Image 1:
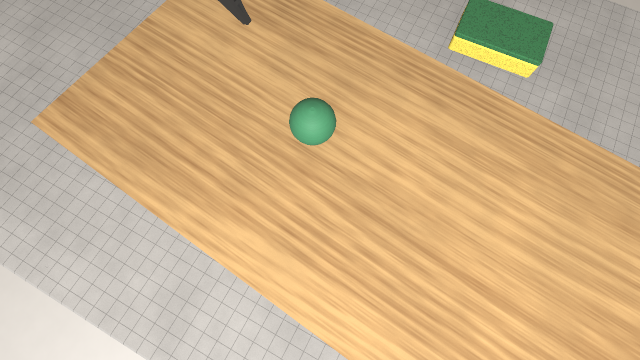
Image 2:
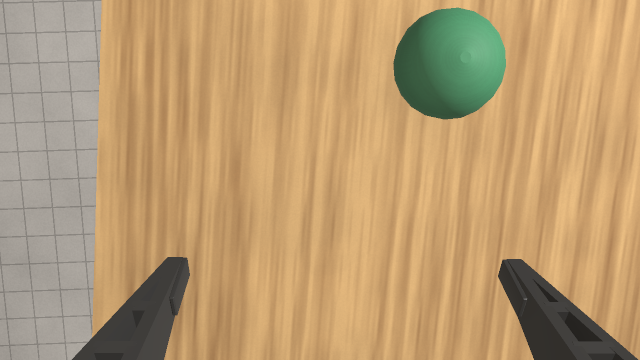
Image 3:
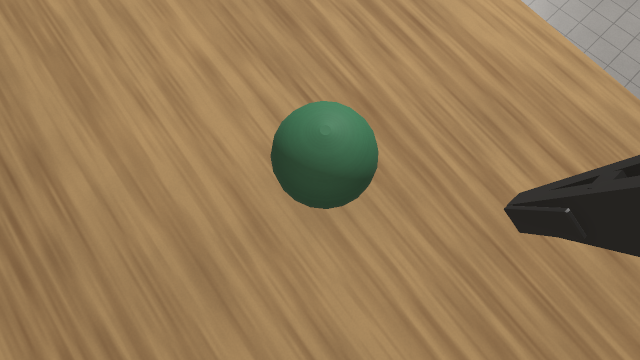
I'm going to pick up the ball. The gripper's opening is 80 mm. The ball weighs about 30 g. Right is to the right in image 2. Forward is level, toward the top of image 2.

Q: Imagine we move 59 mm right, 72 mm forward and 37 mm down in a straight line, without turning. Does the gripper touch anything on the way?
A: No
